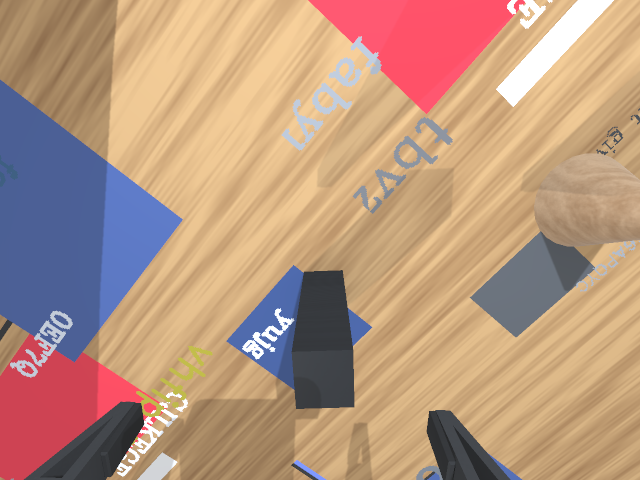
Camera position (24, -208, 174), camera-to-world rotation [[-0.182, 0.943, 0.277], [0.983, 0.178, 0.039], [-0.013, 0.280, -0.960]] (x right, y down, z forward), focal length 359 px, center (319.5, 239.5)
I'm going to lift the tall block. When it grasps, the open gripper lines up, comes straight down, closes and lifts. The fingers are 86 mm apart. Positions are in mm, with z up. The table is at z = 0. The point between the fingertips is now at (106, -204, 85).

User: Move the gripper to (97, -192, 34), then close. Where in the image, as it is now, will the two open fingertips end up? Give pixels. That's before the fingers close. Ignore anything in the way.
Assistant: (228, 312) and (427, 317)

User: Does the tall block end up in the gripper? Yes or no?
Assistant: Yes
